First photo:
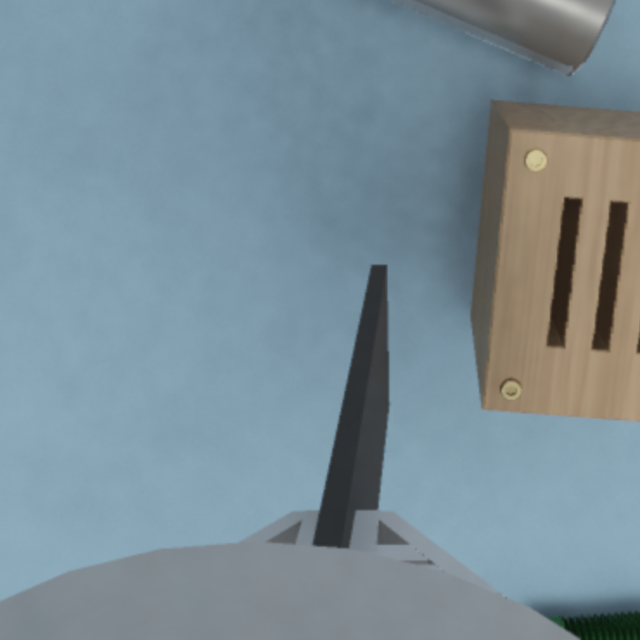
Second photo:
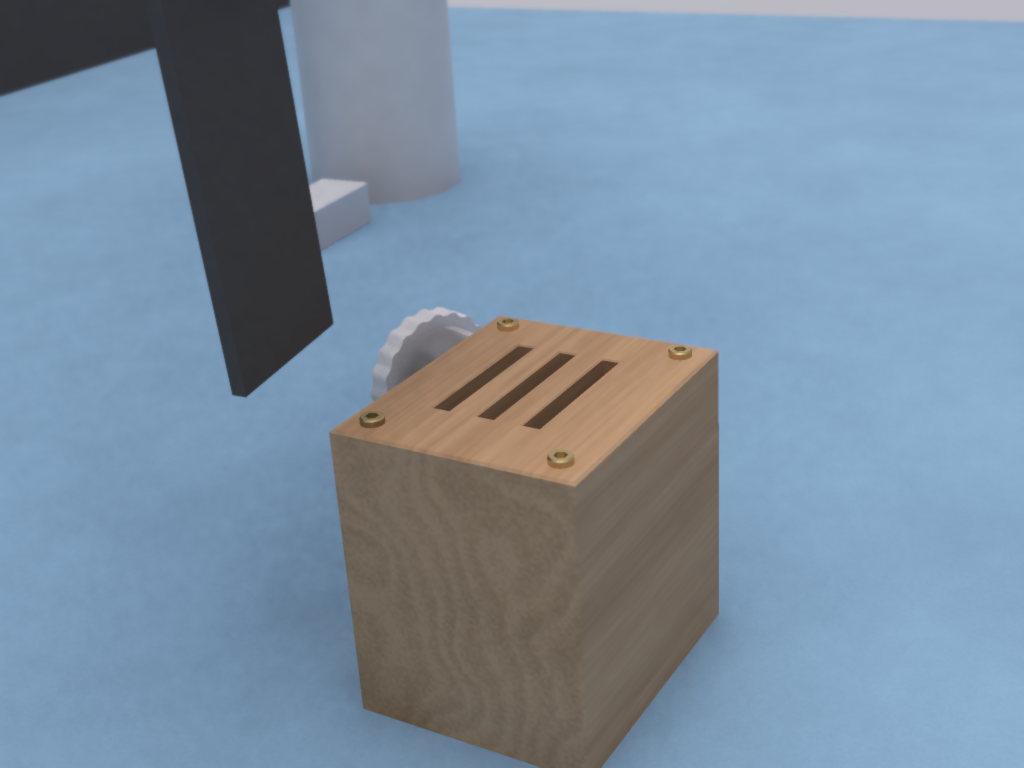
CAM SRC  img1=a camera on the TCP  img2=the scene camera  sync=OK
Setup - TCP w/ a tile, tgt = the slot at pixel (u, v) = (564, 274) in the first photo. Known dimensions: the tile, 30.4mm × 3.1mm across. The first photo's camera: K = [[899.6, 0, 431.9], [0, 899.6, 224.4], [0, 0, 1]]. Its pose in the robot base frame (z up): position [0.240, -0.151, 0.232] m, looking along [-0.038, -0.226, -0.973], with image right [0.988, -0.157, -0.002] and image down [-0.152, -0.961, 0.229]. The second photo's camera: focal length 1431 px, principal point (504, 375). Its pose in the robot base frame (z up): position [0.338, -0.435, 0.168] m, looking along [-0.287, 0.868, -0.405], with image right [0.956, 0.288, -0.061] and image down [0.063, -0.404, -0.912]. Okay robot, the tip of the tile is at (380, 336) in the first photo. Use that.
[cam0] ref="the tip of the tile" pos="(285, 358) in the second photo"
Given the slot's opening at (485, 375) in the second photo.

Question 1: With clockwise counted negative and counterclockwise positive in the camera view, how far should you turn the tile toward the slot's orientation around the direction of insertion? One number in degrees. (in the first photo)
-5°

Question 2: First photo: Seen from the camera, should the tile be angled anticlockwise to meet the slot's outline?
No

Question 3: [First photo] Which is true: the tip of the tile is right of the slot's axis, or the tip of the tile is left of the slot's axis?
left

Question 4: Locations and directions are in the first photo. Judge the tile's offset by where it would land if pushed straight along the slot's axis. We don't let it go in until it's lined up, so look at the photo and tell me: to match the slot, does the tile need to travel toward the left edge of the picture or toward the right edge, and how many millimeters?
Toward the right edge, 38 mm

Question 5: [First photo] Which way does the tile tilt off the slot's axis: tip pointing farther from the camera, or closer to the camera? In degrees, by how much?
5° closer

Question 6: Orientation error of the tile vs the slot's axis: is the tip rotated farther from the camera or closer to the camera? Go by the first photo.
closer

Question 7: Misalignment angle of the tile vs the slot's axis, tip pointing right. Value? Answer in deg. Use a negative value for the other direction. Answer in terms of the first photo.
1

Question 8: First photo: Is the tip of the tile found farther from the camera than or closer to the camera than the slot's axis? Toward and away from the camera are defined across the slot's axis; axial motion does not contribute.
farther

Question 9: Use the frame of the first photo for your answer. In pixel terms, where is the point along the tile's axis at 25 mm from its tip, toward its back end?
(371, 398)

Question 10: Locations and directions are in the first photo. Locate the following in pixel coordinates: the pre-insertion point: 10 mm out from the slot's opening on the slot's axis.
(571, 289)

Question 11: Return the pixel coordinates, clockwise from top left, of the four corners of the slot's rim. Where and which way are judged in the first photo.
(564, 197), (581, 198), (564, 347), (546, 346)

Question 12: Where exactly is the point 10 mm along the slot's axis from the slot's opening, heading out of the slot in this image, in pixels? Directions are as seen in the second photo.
(481, 326)

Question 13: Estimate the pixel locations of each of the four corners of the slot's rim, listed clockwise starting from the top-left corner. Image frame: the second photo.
(432, 407), (518, 344), (533, 347), (449, 410)

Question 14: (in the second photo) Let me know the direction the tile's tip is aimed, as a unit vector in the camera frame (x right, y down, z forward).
[0.10, 0.88, 0.47]

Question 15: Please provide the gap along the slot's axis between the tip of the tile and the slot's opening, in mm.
4

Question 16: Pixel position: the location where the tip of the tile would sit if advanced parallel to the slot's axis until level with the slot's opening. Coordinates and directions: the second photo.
(287, 375)

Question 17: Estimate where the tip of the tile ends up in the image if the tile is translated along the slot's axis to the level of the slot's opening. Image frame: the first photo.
(381, 330)

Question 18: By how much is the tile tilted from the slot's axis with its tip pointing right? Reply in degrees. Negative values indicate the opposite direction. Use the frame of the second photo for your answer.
3

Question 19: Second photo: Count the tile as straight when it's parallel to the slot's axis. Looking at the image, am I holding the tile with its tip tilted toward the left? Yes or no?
No
